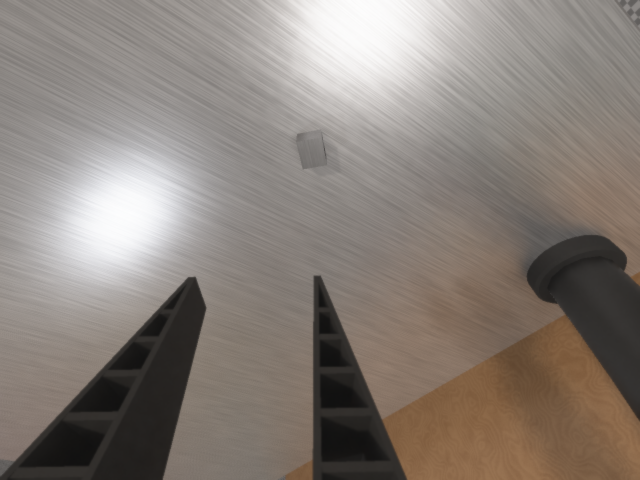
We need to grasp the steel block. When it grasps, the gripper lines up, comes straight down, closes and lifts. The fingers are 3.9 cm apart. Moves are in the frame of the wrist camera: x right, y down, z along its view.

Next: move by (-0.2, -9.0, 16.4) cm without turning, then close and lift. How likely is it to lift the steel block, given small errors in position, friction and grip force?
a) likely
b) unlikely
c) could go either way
b

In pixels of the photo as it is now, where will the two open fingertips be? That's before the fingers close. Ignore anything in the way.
(270, 156) and (315, 156)

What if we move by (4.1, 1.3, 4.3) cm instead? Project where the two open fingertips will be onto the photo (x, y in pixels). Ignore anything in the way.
(318, 305) and (399, 304)

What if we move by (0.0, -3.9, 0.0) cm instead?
(201, 181) and (313, 180)

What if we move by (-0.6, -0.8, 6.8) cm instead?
(235, 258) and (305, 258)

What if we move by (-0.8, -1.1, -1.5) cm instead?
(155, 263) and (285, 262)
